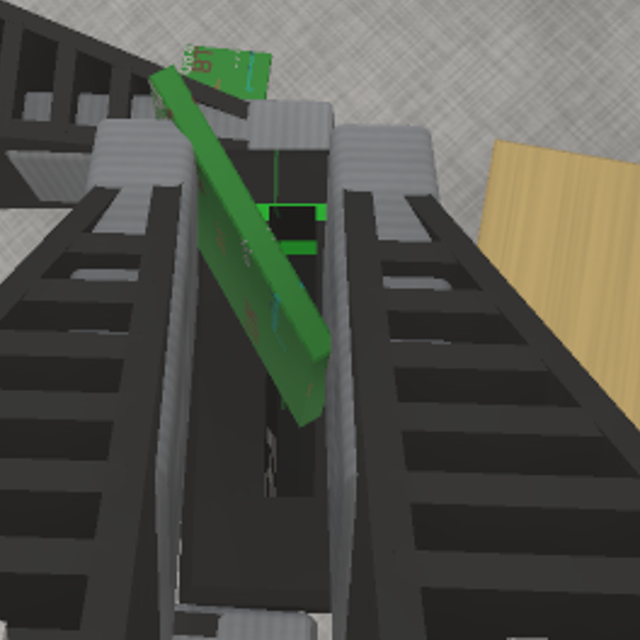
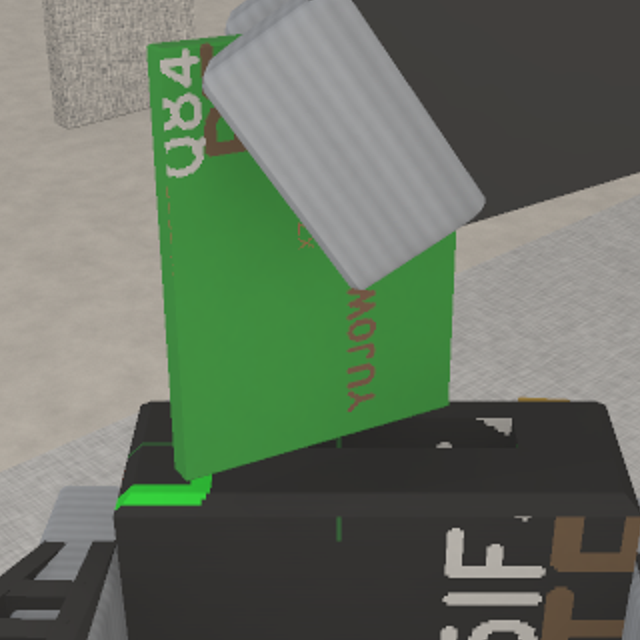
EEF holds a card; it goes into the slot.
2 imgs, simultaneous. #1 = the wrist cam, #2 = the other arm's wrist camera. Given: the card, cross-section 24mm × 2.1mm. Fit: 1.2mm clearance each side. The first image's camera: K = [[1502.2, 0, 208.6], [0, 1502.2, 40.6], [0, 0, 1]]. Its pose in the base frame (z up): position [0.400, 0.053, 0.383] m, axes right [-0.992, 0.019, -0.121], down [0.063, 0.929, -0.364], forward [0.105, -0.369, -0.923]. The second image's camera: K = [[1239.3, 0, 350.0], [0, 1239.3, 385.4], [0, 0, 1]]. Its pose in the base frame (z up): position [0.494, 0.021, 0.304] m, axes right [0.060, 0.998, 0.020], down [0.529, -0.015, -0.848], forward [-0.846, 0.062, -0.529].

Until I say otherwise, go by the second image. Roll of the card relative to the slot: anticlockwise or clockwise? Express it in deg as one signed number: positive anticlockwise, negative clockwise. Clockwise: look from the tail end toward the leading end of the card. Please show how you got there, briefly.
Across its leading end, its midline runs from (180, 476) to (441, 402)
Matched to the slot, that would run from (168, 437) to (468, 437)
So it's rolled about 31° anticlockwise
Final answer: 31
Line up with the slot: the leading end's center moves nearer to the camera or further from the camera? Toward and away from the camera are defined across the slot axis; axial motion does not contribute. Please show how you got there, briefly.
Leading end at (318, 437), slot at (358, 432)
Gap along the axis ≈ 2.4 mm
Pushed straight in, it lands at (318, 461)
Its miss has a component of 29.3 px nearer to the camera
Scale that way ≈ 6.96 px/mm
Offset = 29.3 / 6.96 = 4.2 mm
Final answer: Further
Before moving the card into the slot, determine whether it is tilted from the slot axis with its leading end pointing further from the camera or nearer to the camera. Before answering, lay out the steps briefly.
If it were straight, the card would be seen about 55° from end-on
It's seen about 61° from end-on
Its tail end leans 61 - 55 = 6° further from the camera, so its leading end points nearer to the camera
Final answer: Nearer
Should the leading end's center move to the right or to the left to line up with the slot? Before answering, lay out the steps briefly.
Leading end at (318, 437), slot at (358, 432)
Gap along the axis ≈ 2.4 mm
Pushed straight in, it lands at (318, 461)
Its miss has a component of 40.2 px to the left
Scale that way ≈ 12.11 px/mm
Offset = 40.2 / 12.11 = 3.3 mm
Final answer: Right
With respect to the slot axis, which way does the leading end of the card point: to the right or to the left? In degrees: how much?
0°
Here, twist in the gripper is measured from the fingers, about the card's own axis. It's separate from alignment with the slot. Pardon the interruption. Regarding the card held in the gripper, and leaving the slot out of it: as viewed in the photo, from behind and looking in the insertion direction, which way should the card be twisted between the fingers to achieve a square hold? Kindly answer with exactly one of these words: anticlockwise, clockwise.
clockwise
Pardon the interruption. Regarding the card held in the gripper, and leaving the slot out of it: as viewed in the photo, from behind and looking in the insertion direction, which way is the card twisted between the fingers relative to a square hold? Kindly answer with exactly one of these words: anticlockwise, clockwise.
anticlockwise
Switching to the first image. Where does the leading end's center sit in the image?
(243, 303)
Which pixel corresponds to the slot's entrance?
(291, 346)
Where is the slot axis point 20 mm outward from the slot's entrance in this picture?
(271, 297)
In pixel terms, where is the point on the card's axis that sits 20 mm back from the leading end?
(241, 248)
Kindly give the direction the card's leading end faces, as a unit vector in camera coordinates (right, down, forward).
[0.03, 0.38, 0.93]
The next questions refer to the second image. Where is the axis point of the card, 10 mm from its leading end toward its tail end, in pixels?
(317, 322)
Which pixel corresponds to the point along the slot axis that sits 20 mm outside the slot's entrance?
(361, 213)
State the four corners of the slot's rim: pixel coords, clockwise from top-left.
(204, 417), (512, 418), (518, 447), (199, 447)
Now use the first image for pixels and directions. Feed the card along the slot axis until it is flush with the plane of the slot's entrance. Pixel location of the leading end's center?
(245, 309)
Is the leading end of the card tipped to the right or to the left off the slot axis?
Left
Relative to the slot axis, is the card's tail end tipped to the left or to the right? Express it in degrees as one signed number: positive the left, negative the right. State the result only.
-6
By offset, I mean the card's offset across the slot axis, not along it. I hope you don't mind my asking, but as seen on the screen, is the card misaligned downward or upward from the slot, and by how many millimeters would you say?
Upward, 3.5 mm
